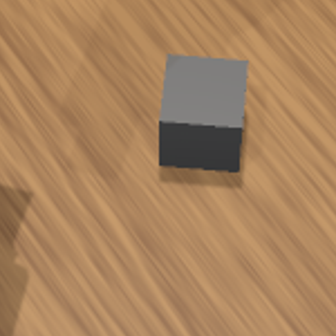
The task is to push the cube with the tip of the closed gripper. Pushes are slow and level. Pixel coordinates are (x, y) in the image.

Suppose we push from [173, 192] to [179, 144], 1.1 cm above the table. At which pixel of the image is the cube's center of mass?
[203, 113]

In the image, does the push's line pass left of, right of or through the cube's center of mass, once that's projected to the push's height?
Left of it

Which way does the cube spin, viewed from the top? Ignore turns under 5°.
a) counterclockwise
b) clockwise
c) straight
b
